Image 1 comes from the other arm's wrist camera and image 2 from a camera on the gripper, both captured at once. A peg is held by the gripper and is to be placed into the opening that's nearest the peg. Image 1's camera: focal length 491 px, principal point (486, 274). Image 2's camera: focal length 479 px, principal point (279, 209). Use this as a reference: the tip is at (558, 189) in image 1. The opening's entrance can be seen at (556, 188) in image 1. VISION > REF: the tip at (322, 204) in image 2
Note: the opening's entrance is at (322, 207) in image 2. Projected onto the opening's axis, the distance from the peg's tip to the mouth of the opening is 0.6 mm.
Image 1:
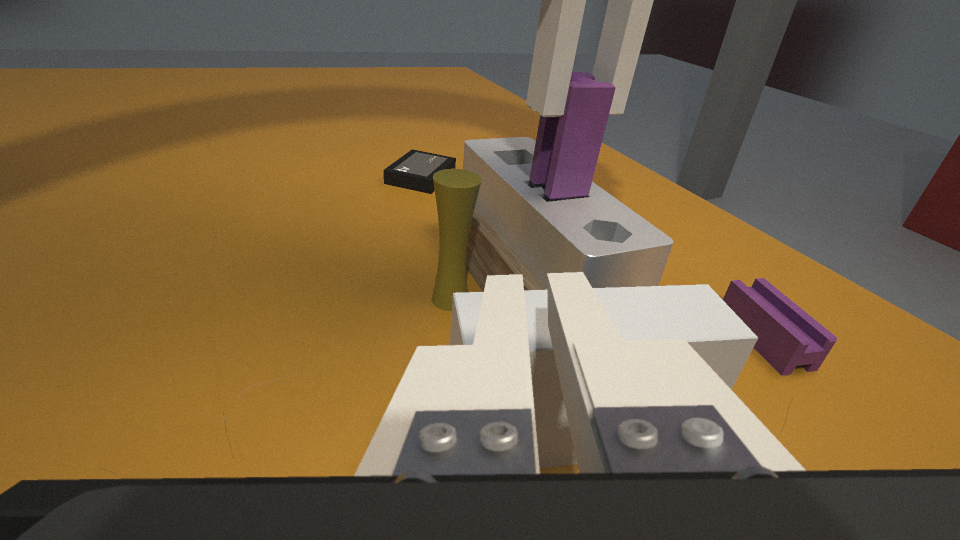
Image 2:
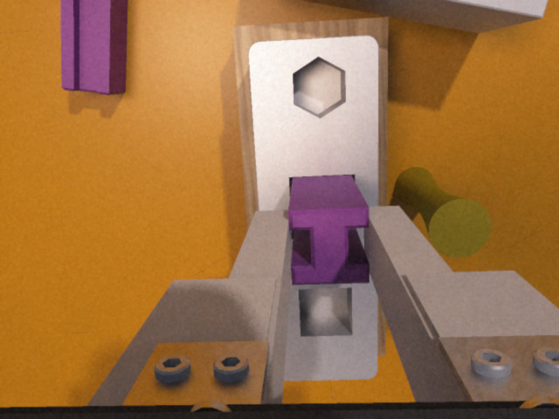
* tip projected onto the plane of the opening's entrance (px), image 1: (557, 190)
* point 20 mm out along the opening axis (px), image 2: (325, 221)
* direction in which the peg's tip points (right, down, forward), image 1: [-0.11, 0.82, 0.57]
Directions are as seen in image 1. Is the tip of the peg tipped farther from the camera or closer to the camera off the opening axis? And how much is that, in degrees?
1 degree farther
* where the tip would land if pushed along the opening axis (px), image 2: (322, 203)
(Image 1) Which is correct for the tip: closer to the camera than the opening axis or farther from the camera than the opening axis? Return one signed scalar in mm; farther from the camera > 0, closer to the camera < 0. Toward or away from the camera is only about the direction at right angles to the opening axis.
-1
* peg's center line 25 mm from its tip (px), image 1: (567, 145)
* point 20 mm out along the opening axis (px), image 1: (562, 153)
